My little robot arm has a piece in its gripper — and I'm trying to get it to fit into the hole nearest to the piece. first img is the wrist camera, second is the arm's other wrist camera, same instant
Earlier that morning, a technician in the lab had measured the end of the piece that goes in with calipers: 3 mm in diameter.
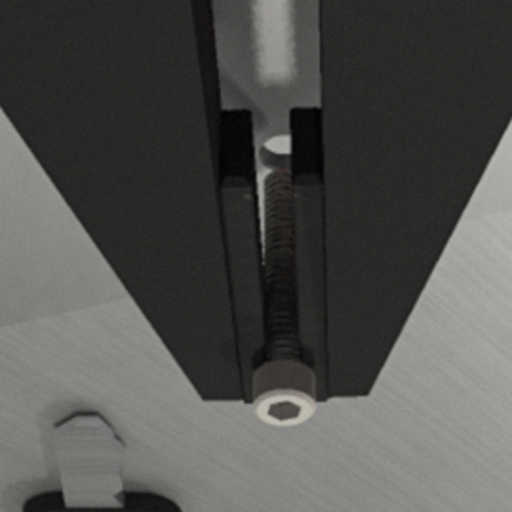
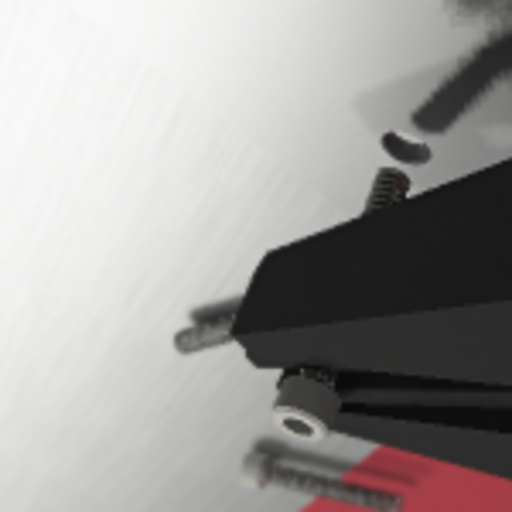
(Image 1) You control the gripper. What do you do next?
It's lined up and straight, so push it straight in.
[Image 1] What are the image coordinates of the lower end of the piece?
(281, 180)
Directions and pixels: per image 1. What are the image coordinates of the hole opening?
(284, 154)
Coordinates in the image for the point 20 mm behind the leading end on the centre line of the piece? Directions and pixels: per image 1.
(283, 380)
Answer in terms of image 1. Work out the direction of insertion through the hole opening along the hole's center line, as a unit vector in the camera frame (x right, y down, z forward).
[-0.03, -0.87, 0.50]
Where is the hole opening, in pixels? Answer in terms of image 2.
(406, 148)
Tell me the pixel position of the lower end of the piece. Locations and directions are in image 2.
(394, 176)
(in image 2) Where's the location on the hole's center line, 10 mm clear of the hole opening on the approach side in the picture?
(368, 252)
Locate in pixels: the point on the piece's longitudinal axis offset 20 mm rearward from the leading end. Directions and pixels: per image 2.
(311, 394)
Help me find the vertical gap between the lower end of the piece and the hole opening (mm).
3 mm
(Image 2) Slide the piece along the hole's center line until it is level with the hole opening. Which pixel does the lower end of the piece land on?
(405, 146)
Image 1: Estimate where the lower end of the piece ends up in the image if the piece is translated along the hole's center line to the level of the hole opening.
(281, 153)
